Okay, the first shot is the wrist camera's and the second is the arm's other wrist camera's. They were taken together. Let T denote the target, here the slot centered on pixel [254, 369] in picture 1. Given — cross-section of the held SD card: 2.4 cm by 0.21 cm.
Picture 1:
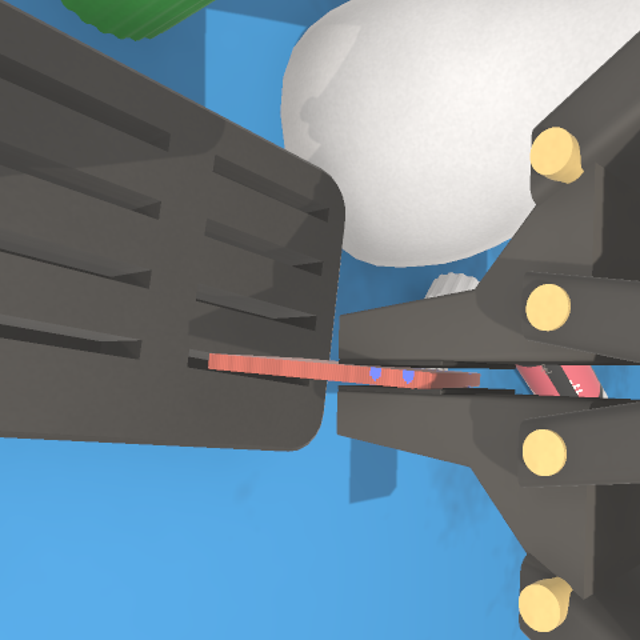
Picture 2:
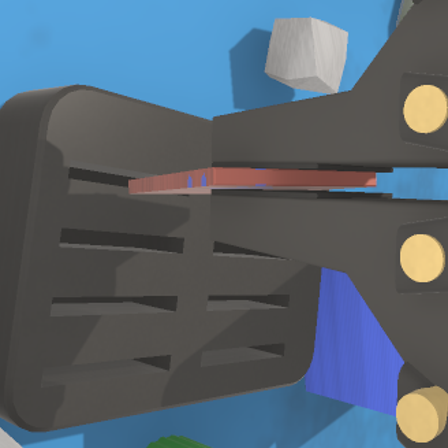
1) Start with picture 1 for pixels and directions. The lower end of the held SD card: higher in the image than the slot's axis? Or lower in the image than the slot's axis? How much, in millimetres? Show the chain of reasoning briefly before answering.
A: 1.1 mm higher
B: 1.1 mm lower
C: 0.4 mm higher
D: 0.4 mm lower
Leading end at [259, 362], slot at [254, 369]
Gap along the axis ≈ 9.4 mm
Pushed straight in, it lands at [223, 362]
Its miss has a component of 6.5 px up in the image
Scale that way ≈ 6.0 px/mm
Offset = 6.5 / 6.0 = 1.1 mm
Answer: A
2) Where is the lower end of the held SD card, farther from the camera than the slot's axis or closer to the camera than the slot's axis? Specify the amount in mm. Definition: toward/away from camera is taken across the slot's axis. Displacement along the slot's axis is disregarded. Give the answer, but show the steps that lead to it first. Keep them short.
Picture 1: leading end at [259, 362], slot at [254, 369]
Picture 2: leading end at [199, 187], slot at [135, 179]
Let g be the gap along the axis, d the offset away from picture 1's camera, and s the offset downward in picture 1
s ≈ -1.1 mm
In picture 1 it looks 0.7 mm out along the axis: 0.59 g + 0.81 d + 0.01 s = 0.7
In picture 2 it looks 10.4 mm out along the axis: 0.6 g - 0.8 d - 0.02 s = 10.4
Solving: g = 9.4 mm, d = -5.9 mm
Answer: closer, 5.9 mm
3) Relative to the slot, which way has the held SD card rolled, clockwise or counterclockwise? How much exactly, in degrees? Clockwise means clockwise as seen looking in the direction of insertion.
counterclockwise, 7°
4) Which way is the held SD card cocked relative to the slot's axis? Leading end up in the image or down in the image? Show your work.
Leading end at [259, 362]
30 mm back along its center line: [444, 379]
If it were straight, that would be at [408, 364]
The difference has a component of 15.1 px down in the image
At about 7.64 px/mm, that's 15.1 / 7.64 = 2.0 mm
Its back end leans asin(2.0 / 30) = 4° that way, so its leading end points up in the image
Answer: up
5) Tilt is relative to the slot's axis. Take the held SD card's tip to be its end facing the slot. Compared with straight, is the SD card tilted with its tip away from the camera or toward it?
It's tilted with its tip toward the camera.
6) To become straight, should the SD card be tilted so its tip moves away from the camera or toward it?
It should be tilted so its tip moves away from the camera.
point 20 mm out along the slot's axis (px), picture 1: [335, 371]
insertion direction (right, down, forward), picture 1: [-0.78, -0.02, 0.62]
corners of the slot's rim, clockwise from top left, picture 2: [70, 159], [190, 181], [189, 196], [68, 178]
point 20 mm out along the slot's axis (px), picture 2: [218, 182]
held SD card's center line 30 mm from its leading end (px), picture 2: [293, 178]
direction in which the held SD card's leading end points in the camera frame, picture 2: [-0.54, 0.04, 0.84]
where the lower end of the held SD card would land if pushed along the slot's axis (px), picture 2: [163, 186]
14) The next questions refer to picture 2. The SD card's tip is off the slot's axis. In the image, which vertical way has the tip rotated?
Down
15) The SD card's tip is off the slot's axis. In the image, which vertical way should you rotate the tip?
Up
